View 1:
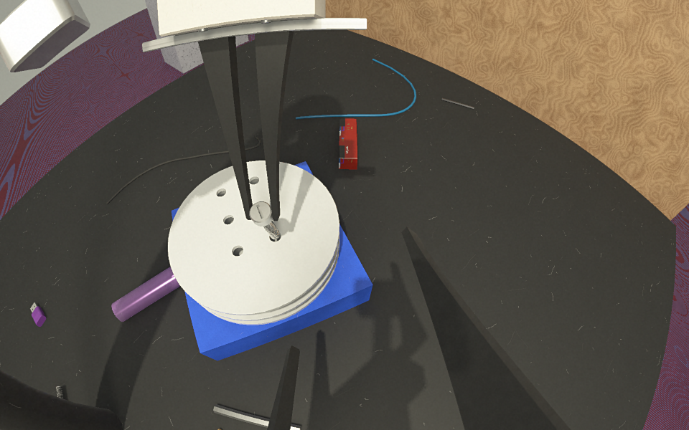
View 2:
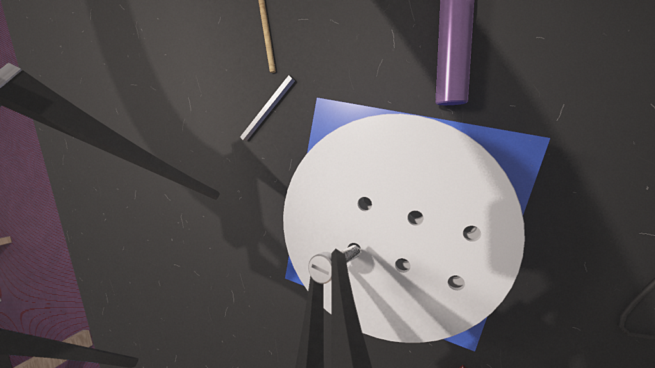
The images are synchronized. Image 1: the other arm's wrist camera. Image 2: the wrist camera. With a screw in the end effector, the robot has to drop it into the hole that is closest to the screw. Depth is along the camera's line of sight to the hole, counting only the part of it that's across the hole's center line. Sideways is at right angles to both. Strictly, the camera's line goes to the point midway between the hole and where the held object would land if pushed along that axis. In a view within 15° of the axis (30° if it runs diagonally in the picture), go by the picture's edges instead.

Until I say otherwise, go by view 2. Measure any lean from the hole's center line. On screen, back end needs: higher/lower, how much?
Lower, 8°
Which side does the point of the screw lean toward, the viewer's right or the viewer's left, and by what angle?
The viewer's right, 9°
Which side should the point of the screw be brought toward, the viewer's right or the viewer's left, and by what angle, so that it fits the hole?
The viewer's left, 9°
